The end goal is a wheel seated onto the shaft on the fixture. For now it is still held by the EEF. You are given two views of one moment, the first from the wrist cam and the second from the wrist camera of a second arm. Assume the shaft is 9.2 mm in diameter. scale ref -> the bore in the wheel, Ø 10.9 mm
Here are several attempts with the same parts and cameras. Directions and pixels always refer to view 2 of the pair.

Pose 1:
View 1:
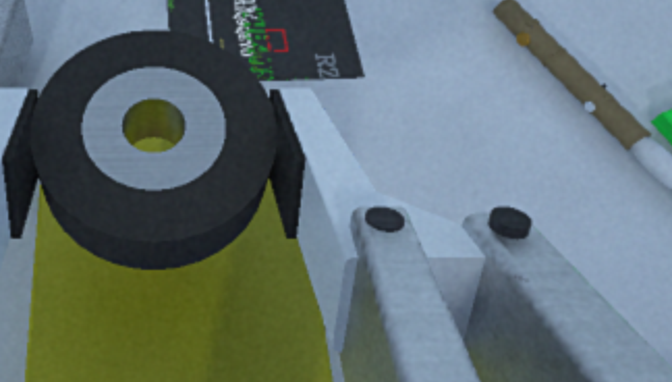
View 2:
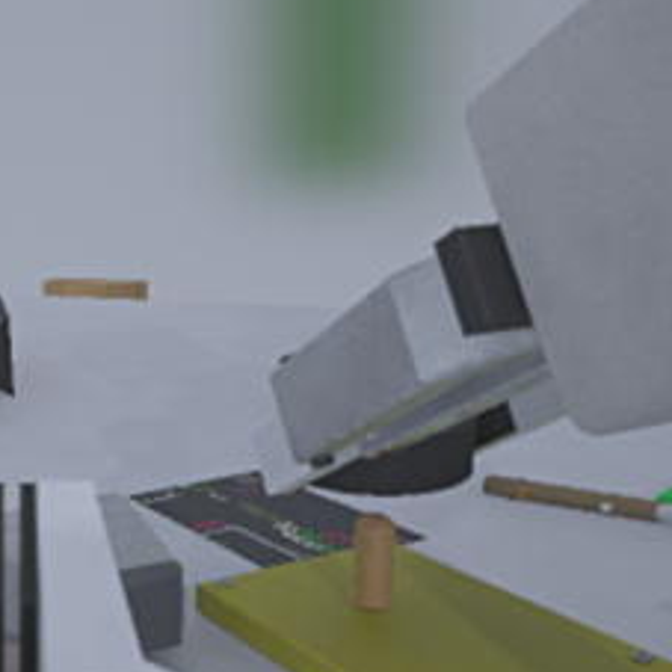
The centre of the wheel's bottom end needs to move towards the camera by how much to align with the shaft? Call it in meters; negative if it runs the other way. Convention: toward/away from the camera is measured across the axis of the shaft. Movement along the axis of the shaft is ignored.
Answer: 0.000
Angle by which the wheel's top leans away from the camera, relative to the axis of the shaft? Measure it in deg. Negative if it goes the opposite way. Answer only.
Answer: 0.0

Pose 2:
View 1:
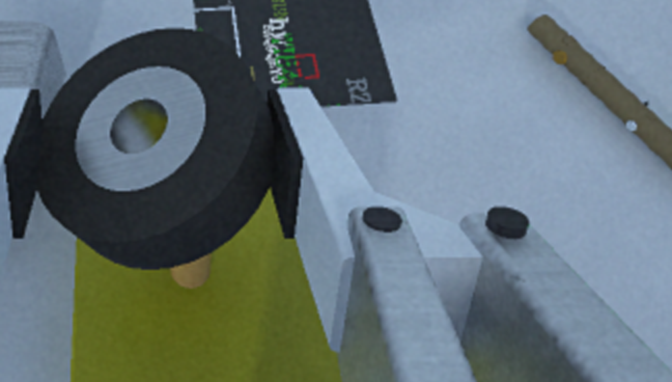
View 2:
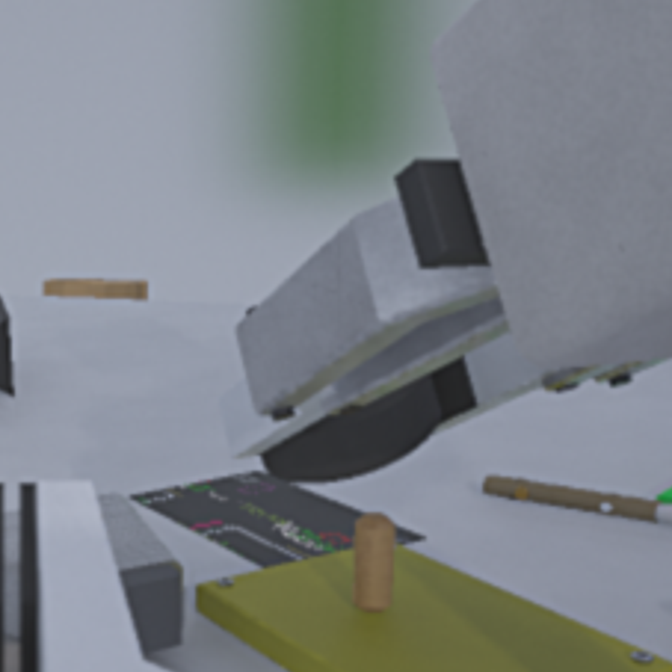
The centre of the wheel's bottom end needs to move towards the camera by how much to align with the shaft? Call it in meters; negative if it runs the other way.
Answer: +0.003
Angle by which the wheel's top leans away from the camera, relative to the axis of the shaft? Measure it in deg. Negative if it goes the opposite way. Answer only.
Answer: -12.0

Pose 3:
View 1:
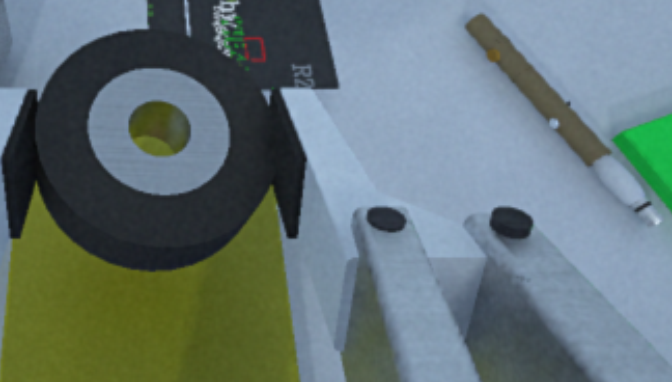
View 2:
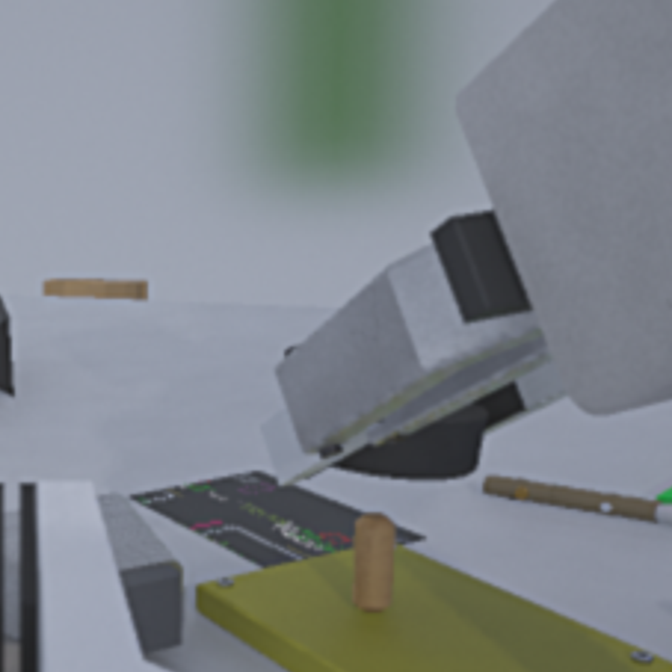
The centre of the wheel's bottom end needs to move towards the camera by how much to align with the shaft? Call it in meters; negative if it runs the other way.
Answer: +0.003
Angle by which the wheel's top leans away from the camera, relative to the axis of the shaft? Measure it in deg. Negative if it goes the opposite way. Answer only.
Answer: +2.6

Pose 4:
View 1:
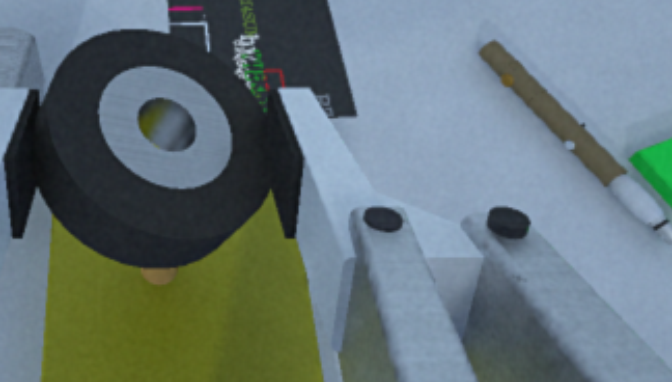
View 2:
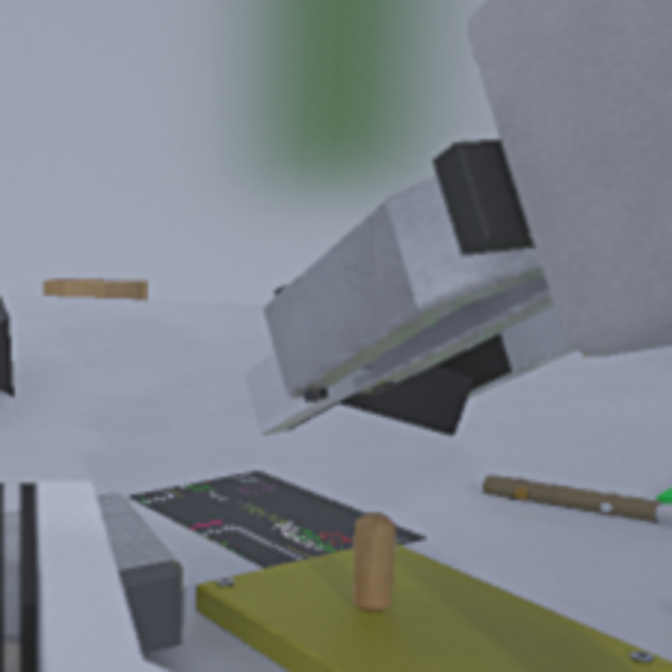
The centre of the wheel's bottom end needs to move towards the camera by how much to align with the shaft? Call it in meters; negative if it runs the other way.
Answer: -0.001
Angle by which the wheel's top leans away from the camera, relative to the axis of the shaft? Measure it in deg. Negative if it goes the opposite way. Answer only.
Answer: +13.8

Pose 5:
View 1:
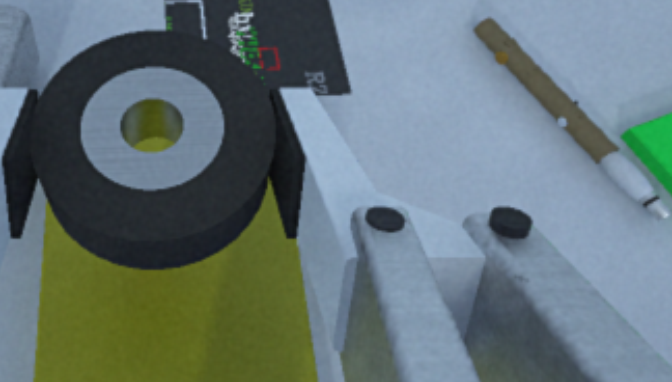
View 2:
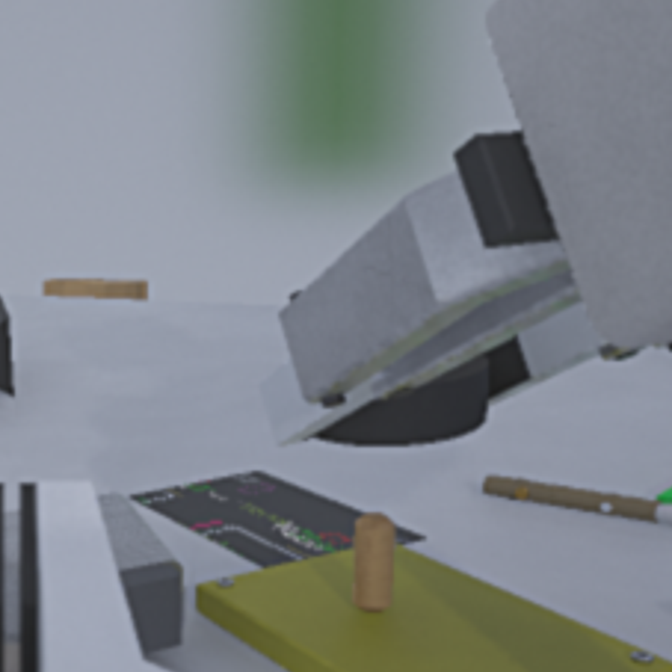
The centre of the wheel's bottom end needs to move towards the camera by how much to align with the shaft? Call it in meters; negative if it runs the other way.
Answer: -0.002
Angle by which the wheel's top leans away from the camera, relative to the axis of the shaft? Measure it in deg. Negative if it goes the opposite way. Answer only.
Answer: -1.7
